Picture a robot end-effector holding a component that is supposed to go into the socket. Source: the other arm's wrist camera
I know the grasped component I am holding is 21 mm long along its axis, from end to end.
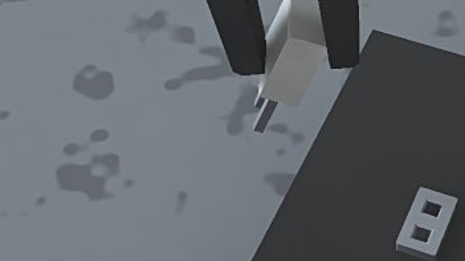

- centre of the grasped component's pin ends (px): (258, 116)
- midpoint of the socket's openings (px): (427, 220)
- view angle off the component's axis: 48°
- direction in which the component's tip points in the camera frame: [-0.40, 0.74, 0.55]
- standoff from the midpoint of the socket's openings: 9.6 mm
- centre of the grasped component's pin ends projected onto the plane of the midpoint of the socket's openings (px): (260, 156)
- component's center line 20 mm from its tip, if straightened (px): (254, 26)
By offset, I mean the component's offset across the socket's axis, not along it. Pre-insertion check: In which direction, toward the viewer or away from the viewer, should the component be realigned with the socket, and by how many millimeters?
Toward the viewer, 11.9 mm
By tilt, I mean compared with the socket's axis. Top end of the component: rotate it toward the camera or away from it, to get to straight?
Toward
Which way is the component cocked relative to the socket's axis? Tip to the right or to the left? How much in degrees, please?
left, 21°
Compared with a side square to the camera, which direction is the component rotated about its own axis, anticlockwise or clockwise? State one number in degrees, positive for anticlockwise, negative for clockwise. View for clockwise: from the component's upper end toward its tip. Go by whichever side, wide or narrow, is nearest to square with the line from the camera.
+17
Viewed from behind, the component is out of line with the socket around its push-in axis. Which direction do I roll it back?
Clockwise
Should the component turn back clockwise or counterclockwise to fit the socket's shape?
clockwise
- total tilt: 22°
